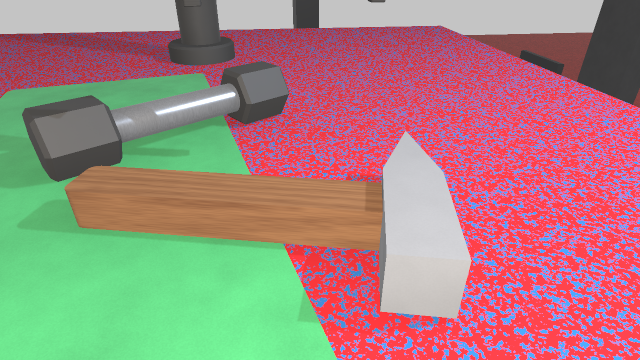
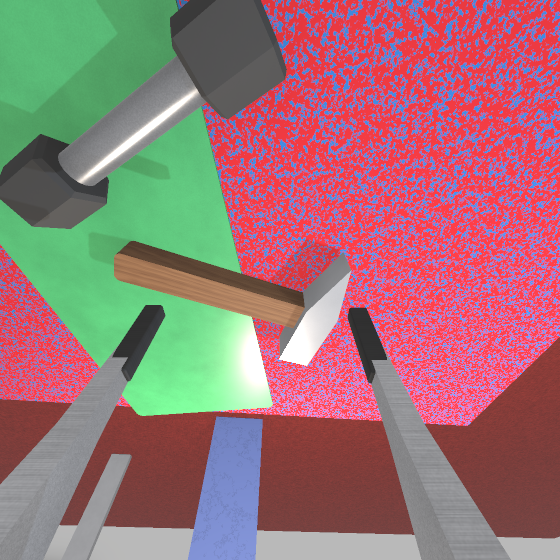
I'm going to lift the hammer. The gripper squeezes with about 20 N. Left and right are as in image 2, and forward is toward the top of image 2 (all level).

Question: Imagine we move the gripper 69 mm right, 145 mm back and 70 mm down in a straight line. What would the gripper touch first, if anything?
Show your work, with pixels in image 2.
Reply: Path of the gripper's tip: (256, 311) to (334, 370)
Height above the table: 105 mm to 35 mm
Nothing is in the way.
Answer: Nothing
